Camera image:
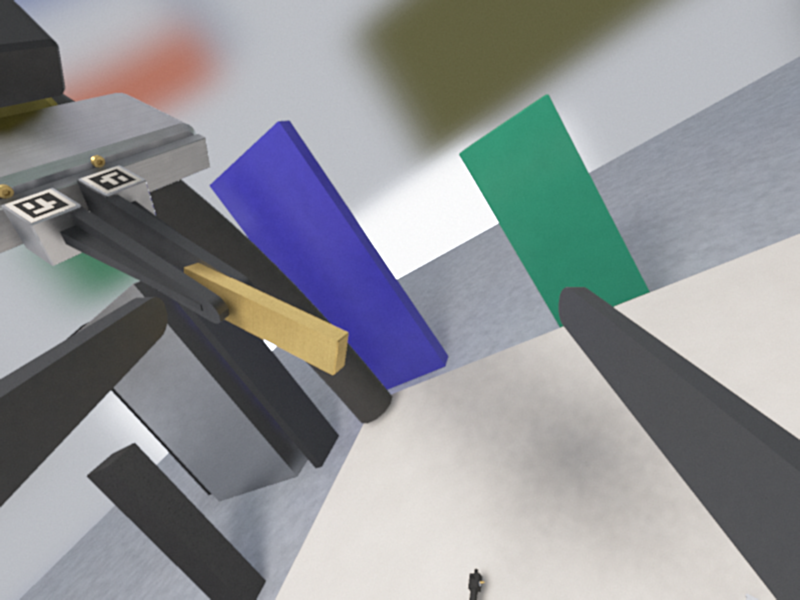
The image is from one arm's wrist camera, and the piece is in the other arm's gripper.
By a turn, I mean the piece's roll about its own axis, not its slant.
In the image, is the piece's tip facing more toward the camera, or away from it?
Toward
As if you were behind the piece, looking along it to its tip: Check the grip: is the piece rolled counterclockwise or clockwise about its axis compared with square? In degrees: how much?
Counterclockwise, 14 degrees
